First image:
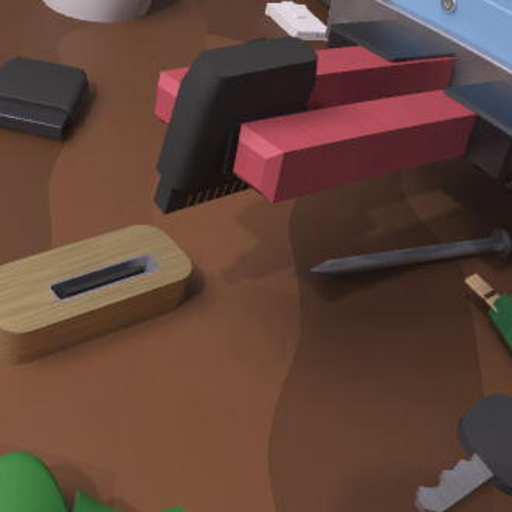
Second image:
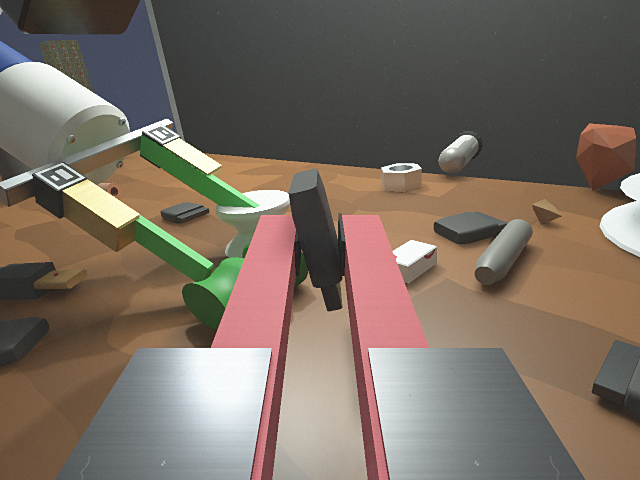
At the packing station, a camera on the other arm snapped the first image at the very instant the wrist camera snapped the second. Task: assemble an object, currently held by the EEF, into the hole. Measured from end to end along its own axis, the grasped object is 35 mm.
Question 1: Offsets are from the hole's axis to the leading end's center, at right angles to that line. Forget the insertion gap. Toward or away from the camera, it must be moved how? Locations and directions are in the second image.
Away from the camera

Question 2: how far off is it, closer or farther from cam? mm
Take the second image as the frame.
closer, 13.3 mm

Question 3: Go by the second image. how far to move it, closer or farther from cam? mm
farther, 13.3 mm

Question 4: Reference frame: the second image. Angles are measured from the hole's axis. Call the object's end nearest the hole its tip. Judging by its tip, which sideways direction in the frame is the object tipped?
Right

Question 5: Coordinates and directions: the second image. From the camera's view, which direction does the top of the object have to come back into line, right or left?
Right

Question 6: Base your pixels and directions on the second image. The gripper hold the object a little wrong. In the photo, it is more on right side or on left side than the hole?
Left side
